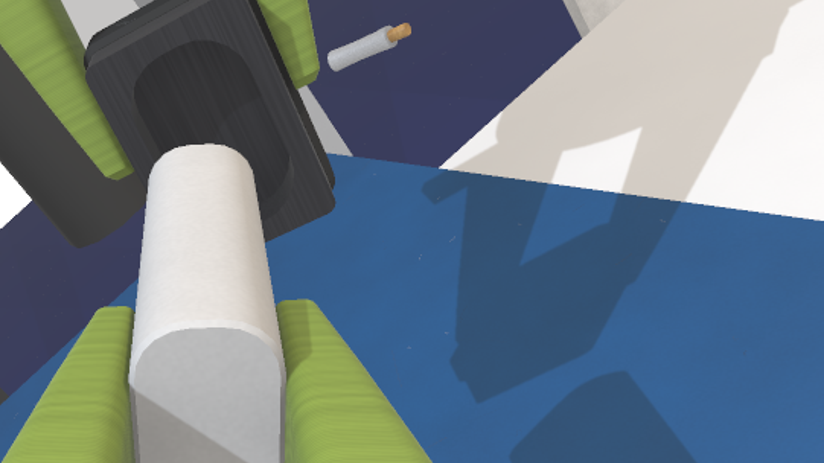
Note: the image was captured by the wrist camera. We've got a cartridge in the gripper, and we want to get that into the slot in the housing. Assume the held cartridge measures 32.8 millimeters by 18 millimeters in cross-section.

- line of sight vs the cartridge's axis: 22.9°
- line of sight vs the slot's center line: 17.7°
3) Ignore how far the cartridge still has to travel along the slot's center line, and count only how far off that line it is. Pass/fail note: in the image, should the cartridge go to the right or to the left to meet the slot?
To the right
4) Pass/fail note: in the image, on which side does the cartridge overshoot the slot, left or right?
Left
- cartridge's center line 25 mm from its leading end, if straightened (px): [204, 299]
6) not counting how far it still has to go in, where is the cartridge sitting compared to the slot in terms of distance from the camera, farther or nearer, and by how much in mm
farther, 7.6 mm
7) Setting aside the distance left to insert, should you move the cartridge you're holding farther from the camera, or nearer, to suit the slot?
Nearer
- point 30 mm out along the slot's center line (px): [217, 198]
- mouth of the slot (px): [213, 142]
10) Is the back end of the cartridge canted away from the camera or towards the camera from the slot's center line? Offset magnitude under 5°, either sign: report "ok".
ok
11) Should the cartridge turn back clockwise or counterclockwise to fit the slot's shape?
counterclockwise
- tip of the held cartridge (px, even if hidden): [202, 235]
